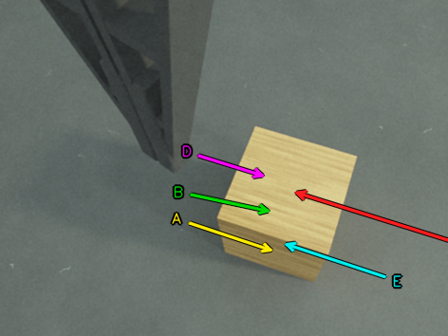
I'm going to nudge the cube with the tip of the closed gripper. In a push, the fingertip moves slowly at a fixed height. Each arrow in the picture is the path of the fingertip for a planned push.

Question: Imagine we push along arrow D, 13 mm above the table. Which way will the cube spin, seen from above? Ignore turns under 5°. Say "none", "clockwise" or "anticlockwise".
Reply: clockwise

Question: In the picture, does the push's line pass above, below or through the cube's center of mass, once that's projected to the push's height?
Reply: Above it

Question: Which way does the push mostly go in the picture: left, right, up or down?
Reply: right

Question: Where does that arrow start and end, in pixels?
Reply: From [199, 155] to [262, 175]
